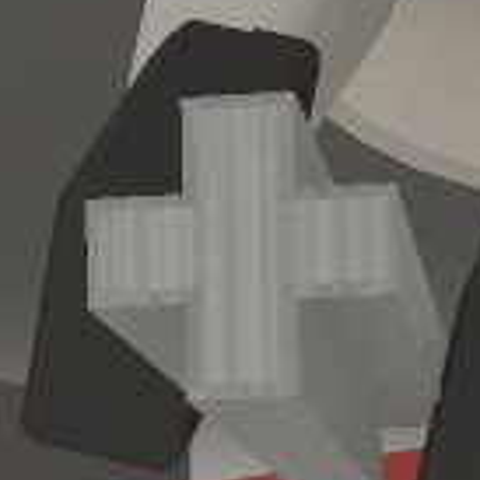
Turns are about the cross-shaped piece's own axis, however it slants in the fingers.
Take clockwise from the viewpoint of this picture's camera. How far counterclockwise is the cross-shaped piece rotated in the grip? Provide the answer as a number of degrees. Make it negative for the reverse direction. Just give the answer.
16

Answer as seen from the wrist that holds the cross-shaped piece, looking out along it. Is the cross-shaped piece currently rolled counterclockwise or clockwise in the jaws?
Clockwise

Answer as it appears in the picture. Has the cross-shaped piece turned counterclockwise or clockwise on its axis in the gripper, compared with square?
Counterclockwise

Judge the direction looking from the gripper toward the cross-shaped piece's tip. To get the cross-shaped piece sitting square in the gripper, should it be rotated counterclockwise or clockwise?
Counterclockwise
